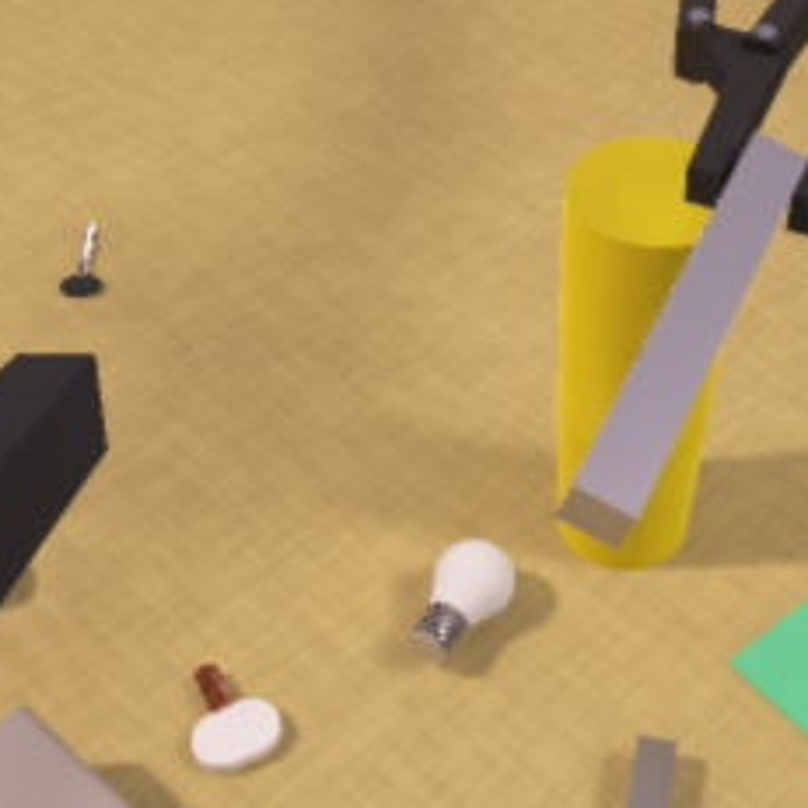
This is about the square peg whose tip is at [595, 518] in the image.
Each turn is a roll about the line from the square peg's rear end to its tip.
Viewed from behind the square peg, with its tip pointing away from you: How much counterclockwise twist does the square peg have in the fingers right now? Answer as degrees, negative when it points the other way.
17

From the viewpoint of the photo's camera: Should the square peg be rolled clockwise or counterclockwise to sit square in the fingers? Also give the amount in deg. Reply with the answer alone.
counterclockwise, 17 deg

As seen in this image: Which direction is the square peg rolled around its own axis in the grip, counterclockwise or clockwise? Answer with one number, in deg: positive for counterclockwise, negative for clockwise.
-17
